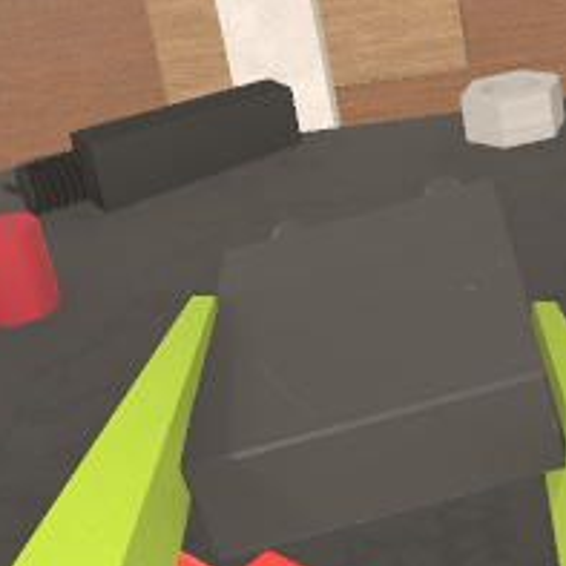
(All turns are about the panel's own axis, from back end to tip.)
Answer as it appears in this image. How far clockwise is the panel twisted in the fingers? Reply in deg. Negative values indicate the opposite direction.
-17.6

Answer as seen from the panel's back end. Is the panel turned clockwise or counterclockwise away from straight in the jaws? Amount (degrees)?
17.6° counterclockwise

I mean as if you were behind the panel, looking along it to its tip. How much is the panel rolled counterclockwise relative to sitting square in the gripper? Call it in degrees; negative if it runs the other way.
17.6

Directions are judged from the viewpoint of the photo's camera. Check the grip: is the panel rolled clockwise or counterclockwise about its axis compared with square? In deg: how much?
17.6° counterclockwise
